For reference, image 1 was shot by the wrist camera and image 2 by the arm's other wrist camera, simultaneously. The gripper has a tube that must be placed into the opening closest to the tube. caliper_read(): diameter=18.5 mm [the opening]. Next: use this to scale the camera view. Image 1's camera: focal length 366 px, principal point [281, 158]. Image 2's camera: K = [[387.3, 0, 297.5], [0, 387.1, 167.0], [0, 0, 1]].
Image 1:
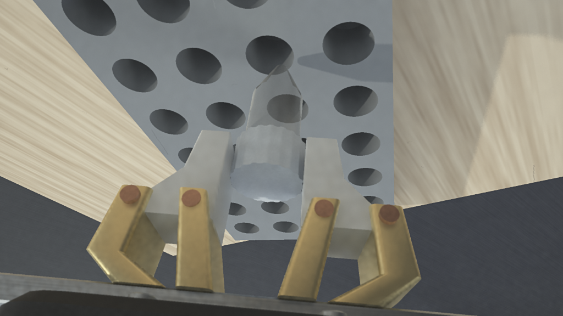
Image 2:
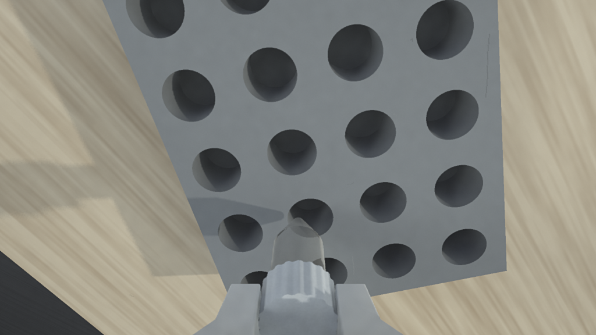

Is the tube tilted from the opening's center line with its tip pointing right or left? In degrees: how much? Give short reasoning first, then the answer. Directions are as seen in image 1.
Tip at [281, 69]
50 mm back along its center line: [266, 182]
If it were straight, that would be at [266, 182]
The difference has a component of 0.0 px left
At about 3.4 px/mm, that's 0.0 / 3.4 = 0.0 mm
Its tail end leans asin(0.0 / 50) = 0° that way
So: 0°
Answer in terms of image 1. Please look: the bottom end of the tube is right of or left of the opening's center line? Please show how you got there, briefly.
Tip at [281, 69], opening at [269, 56]
Gap along the axis ≈ 5.1 mm
Pushed straight in, it lands at [282, 60]
Its miss has a component of 13.4 px right
Scale that way ≈ 2.63 px/mm
Offset = 13.4 / 2.63 = 5.1 mm
So: right
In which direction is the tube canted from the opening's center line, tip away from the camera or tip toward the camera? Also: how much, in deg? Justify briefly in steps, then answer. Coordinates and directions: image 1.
Tip at [281, 69]
50 mm back along its center line: [266, 182]
If it were straight, that would be at [266, 182]
The difference has a component of 0.0 px toward the camera
At about 1.77 px/mm, that's 0.0 / 1.77 = 0.0 mm
Its tail end leans asin(0.0 / 50) = 0° that way
So: 0°
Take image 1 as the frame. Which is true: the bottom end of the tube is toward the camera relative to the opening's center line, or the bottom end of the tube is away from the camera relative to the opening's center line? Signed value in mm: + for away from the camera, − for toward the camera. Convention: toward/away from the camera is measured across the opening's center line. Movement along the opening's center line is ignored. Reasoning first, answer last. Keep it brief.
Image 1: tip at [281, 69], opening at [269, 56]
Image 2: tip at [298, 222], opening at [310, 218]
Let g be the gap along the axis, d the offset away from image 1's camera, and s the offset to the right in image 1
s ≈ 5.1 mm
In image 1 it looks 3.8 mm out along the axis: 0.63 g + 0.77 d - 0.02 s = 3.8
In image 2 it looks 1.2 mm out along the axis: 0.53 g - 0.83 d - 0.16 s = 1.2
Solving: g = 5.1 mm, d = 0.9 mm
So: +0.9
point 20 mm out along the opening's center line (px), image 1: [263, 93]
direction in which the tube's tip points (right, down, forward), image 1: [0.09, -0.81, 0.58]
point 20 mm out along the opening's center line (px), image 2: [312, 248]
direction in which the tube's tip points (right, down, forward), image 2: [0.00, -0.42, 0.91]
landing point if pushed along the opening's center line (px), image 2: [298, 215]
